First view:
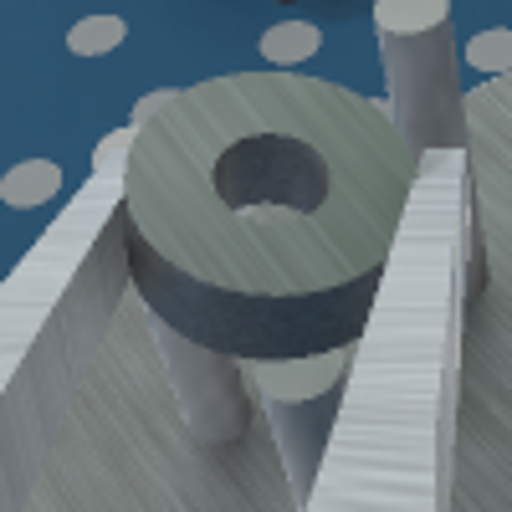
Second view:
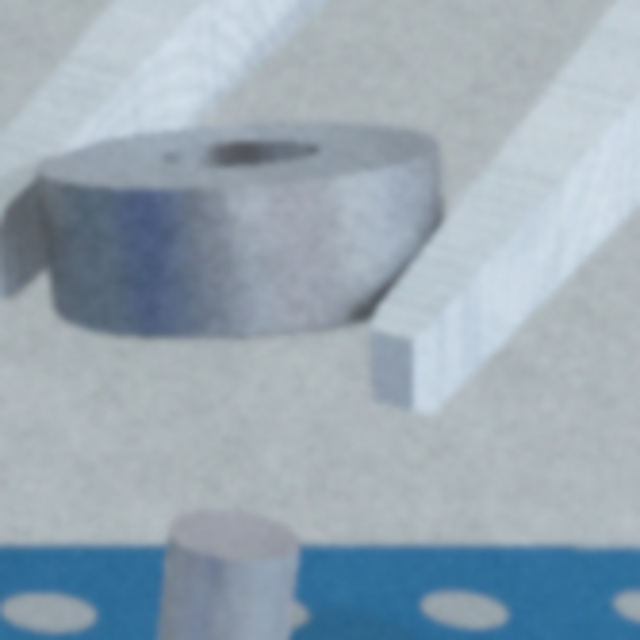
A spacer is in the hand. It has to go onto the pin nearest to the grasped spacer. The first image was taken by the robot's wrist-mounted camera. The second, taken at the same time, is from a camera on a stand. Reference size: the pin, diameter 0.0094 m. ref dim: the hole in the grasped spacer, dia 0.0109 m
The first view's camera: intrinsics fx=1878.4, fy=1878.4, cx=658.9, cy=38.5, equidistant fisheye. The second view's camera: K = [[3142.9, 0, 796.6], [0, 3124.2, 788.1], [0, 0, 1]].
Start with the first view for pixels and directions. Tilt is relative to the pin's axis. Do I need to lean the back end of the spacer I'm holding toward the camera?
No.
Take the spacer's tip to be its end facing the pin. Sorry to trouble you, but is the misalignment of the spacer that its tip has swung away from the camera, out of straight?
Yes
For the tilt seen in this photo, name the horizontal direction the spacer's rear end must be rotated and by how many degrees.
Left, 11.4°
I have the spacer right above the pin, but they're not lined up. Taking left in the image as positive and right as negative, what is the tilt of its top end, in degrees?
-11.4°
